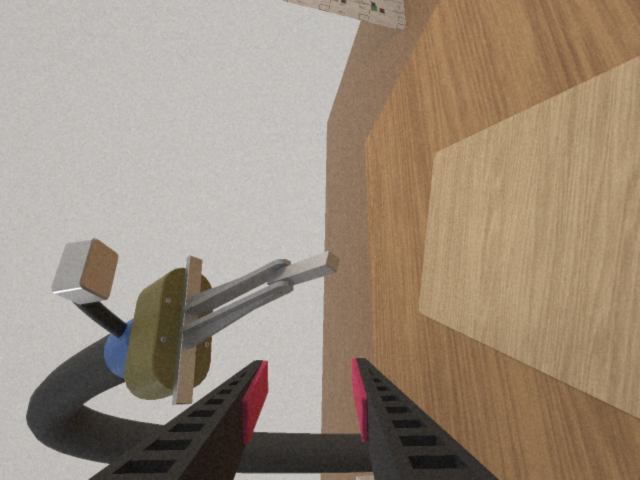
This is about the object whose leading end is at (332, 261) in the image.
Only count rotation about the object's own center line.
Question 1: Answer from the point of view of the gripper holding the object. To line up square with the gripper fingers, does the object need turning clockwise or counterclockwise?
clockwise

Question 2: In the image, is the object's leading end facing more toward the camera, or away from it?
toward
